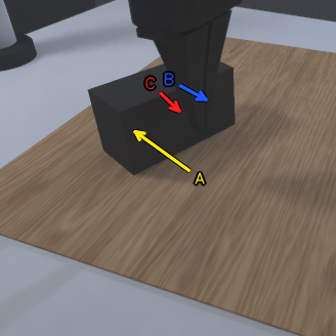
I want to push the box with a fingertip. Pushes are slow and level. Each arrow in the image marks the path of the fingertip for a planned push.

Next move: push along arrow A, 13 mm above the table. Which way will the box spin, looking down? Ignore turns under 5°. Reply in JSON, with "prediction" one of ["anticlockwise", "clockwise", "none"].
{"prediction": "clockwise"}
